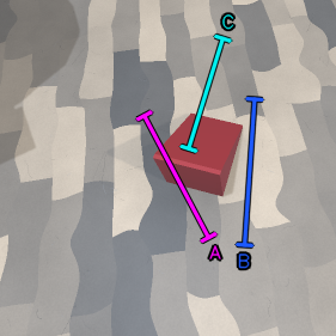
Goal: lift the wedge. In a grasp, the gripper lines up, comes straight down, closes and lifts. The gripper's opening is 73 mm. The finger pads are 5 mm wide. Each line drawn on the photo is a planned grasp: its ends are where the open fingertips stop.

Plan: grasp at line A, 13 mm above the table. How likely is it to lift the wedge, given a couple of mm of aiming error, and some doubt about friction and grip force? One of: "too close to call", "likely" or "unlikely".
unlikely
